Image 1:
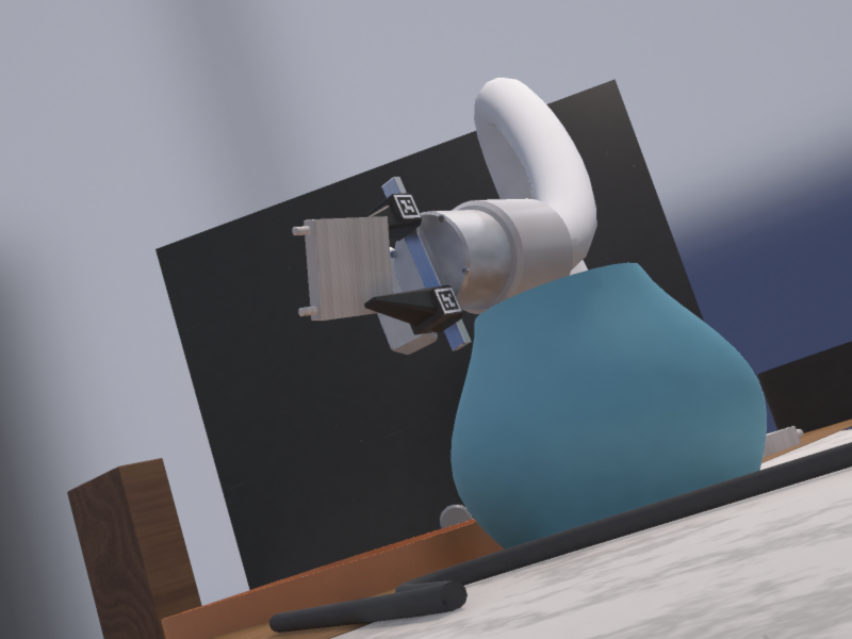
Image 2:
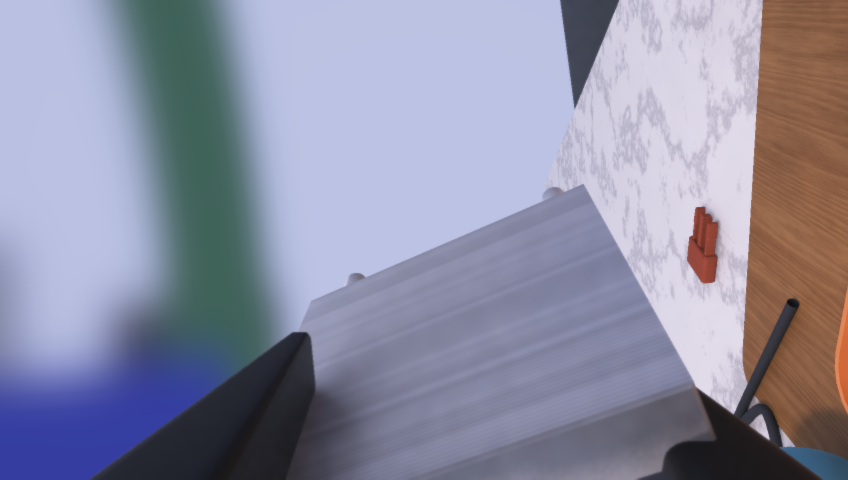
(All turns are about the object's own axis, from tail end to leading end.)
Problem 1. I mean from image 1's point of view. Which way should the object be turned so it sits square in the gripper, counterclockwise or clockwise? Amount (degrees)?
25 deg counterclockwise
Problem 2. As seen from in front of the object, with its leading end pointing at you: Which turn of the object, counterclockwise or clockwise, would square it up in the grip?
Counterclockwise
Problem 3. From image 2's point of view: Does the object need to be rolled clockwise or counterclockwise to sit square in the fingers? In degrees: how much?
25 deg clockwise
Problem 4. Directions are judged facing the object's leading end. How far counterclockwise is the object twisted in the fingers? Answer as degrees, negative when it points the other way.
-25
